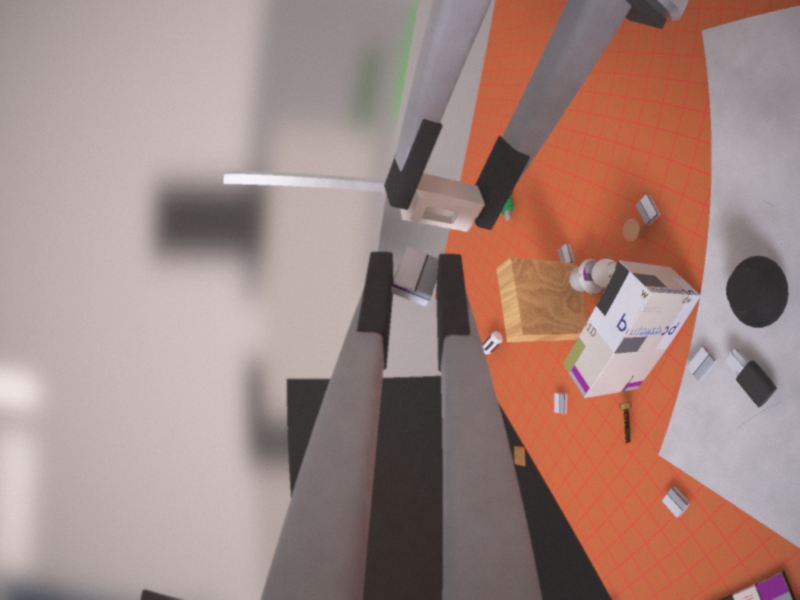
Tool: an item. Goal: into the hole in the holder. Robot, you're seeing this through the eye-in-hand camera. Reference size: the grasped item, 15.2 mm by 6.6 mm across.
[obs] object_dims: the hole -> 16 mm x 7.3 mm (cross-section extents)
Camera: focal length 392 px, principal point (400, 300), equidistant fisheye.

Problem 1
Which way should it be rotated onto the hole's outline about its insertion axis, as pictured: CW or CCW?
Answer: CW
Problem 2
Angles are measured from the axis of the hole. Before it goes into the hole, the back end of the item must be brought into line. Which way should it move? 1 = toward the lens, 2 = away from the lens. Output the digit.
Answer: 2
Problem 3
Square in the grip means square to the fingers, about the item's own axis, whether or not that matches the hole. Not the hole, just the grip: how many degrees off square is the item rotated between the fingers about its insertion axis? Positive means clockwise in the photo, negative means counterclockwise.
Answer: 15°
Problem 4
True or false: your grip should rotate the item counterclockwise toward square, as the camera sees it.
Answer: True
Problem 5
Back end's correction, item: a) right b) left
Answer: a
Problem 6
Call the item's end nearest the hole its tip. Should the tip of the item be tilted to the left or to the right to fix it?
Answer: The tip should be tilted to the left.
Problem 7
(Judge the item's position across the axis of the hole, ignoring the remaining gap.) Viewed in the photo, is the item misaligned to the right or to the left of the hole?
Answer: Left
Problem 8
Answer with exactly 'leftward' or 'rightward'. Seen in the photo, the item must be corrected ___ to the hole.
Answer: rightward
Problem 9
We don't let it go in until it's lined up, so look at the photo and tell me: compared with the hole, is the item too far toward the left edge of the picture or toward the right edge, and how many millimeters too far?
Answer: Toward the left edge, 11.2 mm
